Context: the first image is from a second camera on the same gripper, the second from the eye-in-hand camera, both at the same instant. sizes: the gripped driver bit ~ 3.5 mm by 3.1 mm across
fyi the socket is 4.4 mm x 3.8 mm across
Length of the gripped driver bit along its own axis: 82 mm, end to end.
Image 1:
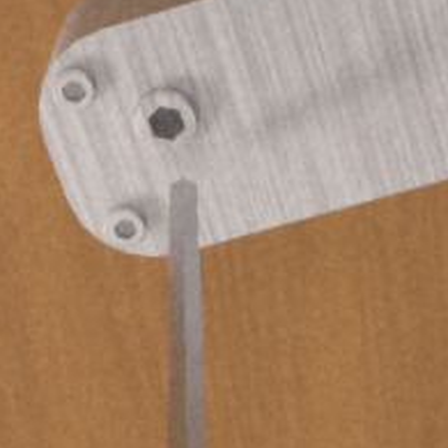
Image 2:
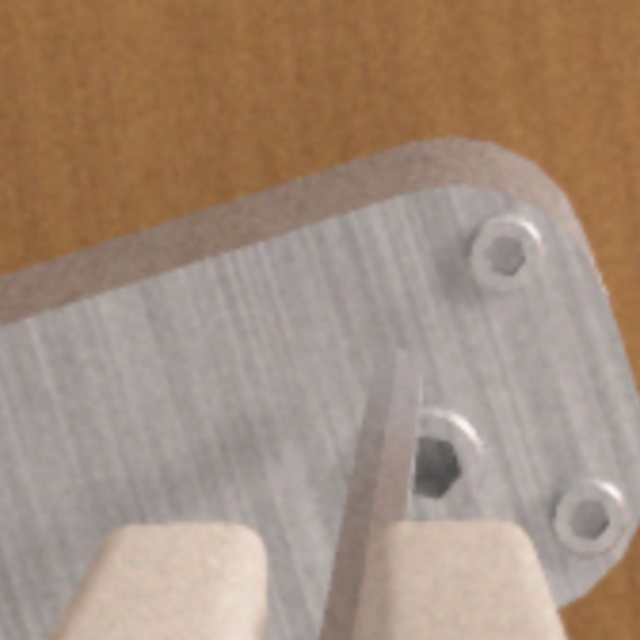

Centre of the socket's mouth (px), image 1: (166, 123)
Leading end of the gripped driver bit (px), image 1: (183, 191)
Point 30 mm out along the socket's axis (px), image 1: (153, 246)
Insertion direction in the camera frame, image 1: [0.02, -0.38, 0.92]
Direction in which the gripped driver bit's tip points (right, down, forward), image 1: [-0.02, -0.41, 0.91]
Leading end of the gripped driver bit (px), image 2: (398, 374)
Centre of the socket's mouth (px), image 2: (429, 467)
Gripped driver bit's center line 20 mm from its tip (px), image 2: (385, 460)
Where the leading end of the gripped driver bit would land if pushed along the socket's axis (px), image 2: (398, 361)
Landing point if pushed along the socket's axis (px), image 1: (184, 179)
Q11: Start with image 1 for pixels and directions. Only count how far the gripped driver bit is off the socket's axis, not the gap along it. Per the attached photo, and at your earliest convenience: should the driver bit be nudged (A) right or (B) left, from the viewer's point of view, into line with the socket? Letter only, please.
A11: B
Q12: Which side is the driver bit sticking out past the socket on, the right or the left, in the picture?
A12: right
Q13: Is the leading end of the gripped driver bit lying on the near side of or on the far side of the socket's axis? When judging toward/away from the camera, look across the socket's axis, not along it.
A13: Far side
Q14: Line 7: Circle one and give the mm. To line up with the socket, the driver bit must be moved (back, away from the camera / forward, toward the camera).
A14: Forward, toward the camera, 6.6 mm
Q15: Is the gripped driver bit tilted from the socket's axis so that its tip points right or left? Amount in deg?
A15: Left, 2°
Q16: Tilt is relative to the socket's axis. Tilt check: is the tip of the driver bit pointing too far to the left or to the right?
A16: left
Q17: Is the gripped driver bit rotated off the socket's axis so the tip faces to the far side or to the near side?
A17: Near side
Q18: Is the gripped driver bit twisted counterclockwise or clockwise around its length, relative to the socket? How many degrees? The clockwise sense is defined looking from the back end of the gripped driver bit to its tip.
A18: Clockwise, 18°
